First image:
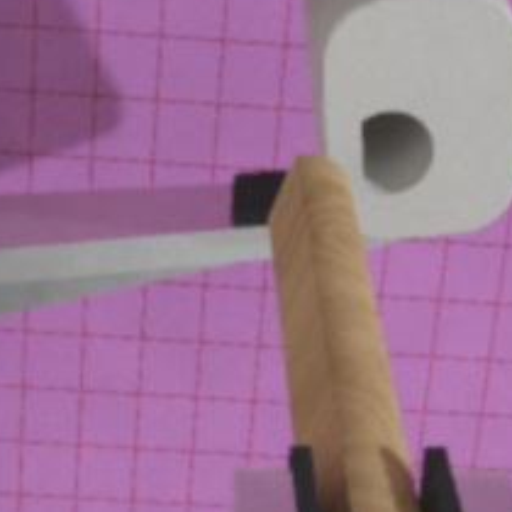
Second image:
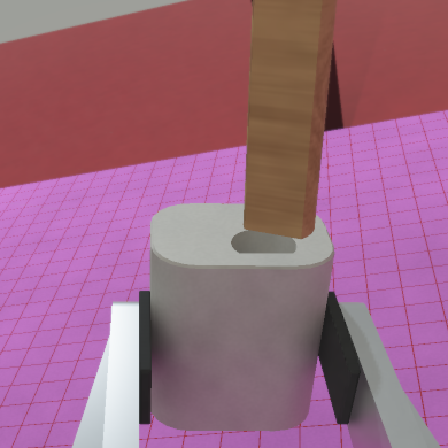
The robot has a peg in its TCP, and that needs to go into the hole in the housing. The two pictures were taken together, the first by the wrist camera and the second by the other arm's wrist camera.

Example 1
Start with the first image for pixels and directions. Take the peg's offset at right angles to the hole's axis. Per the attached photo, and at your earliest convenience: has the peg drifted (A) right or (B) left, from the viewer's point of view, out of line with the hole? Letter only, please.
B
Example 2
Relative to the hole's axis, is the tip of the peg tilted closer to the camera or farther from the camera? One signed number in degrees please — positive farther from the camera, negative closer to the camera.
2
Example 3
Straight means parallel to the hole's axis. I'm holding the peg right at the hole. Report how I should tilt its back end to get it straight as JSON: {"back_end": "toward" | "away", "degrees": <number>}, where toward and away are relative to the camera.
{"back_end": "away", "degrees": 2}
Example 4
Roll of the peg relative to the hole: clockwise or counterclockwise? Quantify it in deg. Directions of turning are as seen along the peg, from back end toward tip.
26° clockwise
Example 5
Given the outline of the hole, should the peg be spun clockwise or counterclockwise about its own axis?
counterclockwise
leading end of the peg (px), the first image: x=305, y=196
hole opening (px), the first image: x=388, y=153
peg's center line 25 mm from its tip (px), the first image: x=320, y=289
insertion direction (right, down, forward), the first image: [-0.01, -0.61, 0.79]
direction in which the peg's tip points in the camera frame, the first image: [-0.01, -0.58, 0.81]
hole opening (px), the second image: x=263, y=244
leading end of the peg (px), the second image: x=278, y=225
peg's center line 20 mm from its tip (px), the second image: x=287, y=102
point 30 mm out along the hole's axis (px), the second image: x=281, y=75
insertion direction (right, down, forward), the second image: [-0.01, 0.82, 0.57]
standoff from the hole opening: 9 mm
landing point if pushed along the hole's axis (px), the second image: x=272, y=276
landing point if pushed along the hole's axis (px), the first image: x=300, y=162
